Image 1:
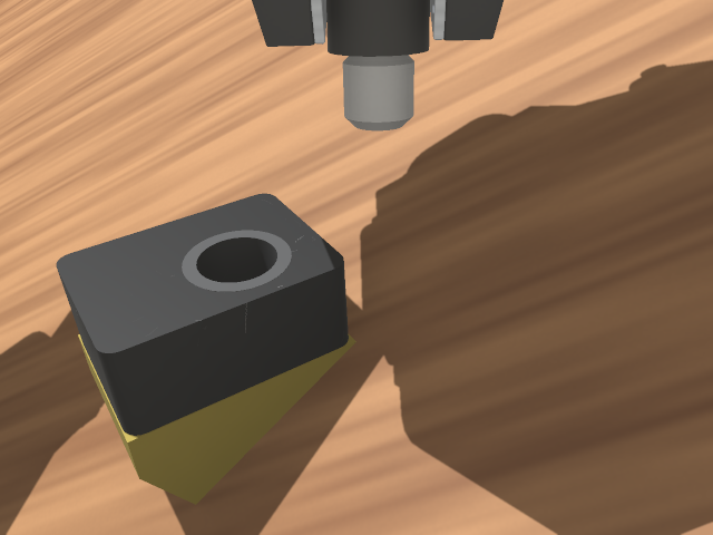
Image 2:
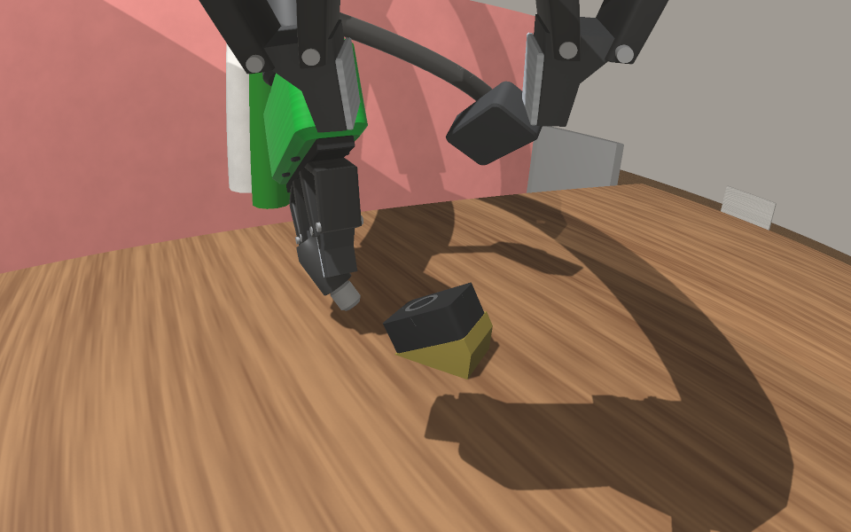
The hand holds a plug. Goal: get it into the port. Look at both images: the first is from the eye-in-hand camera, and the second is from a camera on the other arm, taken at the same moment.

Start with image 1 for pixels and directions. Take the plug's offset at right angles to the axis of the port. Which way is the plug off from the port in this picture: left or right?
right

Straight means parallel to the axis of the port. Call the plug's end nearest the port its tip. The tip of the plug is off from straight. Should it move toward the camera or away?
away

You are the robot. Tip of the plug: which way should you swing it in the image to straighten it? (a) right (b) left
a

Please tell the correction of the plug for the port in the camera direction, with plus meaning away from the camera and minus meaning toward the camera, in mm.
-24.7 mm
